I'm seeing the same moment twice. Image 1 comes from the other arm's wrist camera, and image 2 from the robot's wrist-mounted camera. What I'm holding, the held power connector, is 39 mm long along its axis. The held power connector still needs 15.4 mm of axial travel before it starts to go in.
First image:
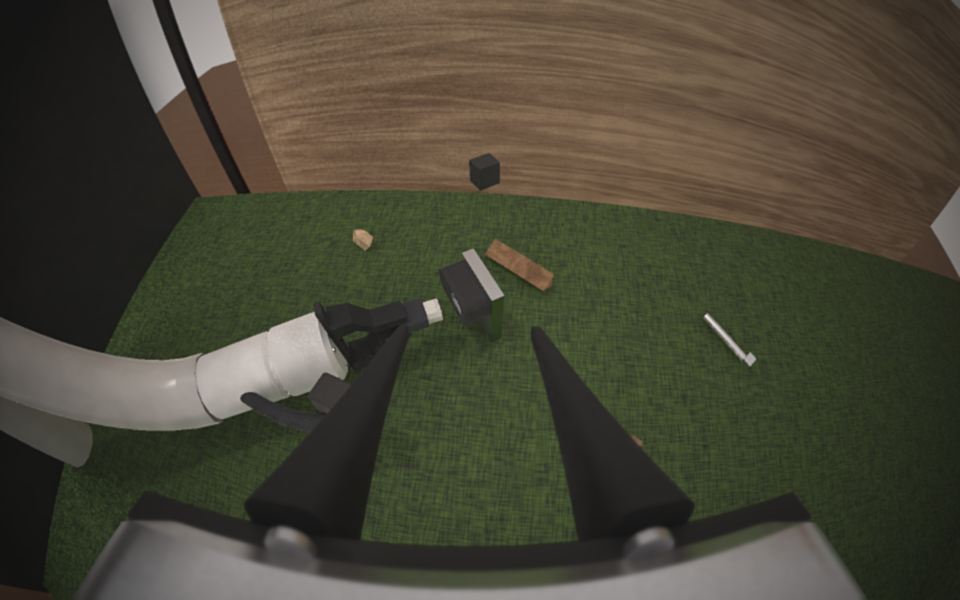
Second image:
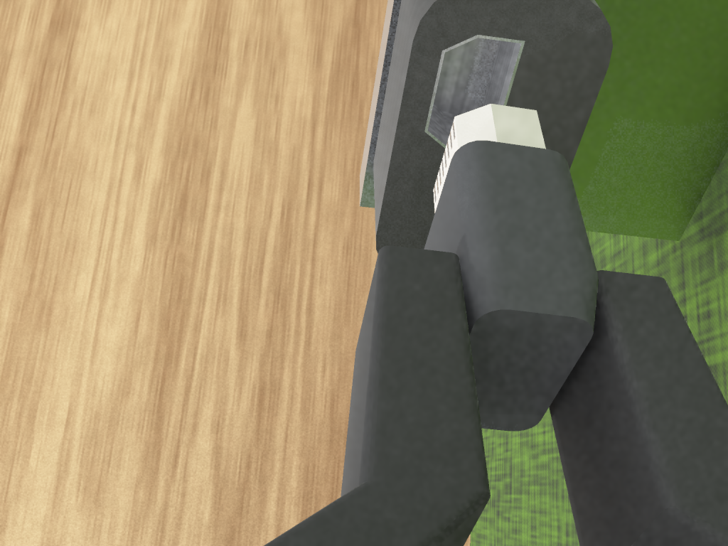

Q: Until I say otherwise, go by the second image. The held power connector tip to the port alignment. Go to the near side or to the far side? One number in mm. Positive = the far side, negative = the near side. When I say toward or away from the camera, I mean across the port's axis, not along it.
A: -1.7
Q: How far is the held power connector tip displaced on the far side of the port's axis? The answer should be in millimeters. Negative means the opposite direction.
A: 1.7
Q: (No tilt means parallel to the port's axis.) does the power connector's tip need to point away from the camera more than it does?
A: yes
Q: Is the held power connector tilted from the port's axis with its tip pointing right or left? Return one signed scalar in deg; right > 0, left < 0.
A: 3.5
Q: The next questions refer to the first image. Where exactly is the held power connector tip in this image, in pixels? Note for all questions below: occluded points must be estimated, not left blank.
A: (439, 307)
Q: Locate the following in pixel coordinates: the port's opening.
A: (456, 302)
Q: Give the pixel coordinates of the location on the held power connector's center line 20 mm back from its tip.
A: (417, 314)
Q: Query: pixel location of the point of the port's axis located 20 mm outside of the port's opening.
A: (435, 311)
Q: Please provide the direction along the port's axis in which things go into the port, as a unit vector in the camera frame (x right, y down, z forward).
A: [0.90, -0.38, 0.23]
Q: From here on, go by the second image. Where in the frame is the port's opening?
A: (470, 97)
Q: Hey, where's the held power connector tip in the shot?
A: (479, 158)
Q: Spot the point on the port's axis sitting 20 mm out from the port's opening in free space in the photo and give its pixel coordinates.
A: (487, 164)
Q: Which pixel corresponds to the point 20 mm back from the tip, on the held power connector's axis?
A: (493, 256)
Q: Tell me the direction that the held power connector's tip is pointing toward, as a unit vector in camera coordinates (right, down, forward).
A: [0.02, -0.73, 0.69]
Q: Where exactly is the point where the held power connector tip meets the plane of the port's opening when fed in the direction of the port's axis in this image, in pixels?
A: (467, 108)
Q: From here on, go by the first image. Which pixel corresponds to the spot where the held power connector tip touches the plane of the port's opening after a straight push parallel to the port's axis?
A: (455, 301)
